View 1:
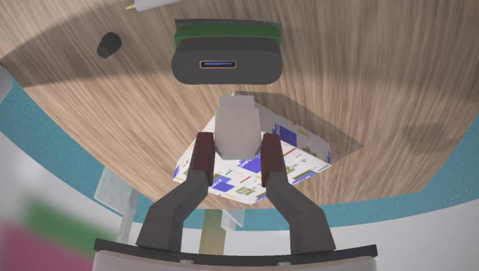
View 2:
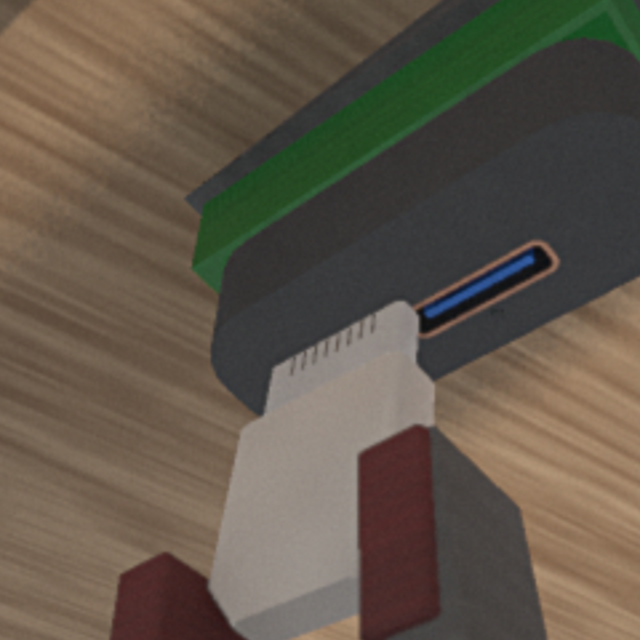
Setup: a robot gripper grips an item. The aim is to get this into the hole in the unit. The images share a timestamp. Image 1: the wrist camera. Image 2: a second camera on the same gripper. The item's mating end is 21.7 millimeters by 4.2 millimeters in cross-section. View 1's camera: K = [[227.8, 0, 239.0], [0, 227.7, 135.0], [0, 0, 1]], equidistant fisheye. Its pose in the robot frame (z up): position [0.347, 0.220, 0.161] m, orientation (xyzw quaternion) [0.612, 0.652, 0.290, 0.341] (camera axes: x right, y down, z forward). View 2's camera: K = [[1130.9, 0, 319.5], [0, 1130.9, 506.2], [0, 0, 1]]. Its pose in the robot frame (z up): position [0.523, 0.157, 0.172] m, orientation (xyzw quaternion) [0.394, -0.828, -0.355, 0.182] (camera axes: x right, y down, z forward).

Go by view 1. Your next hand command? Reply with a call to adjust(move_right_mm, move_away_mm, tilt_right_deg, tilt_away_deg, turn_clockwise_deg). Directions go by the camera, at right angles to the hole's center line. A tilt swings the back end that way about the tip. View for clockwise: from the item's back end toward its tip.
adjust(-12.9, -13.6, -2, -3, 0)
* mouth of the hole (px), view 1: (217, 64)
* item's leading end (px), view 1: (236, 97)
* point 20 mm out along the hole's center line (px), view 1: (215, 84)
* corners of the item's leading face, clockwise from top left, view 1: (219, 95), (253, 95), (253, 99), (219, 100)
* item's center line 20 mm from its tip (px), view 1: (237, 122)
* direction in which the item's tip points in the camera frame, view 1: [-0.03, -0.83, 0.56]
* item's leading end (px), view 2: (343, 344)
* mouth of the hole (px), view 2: (478, 291)
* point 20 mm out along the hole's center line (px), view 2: (484, 391)
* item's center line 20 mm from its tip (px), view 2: (328, 456)
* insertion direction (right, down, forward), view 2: [0.05, -0.77, 0.64]
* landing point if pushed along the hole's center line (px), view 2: (348, 265)
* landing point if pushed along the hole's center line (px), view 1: (236, 81)
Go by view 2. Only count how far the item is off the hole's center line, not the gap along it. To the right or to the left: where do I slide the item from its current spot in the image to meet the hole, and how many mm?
To the right, 18.1 mm
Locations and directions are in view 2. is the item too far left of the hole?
yes
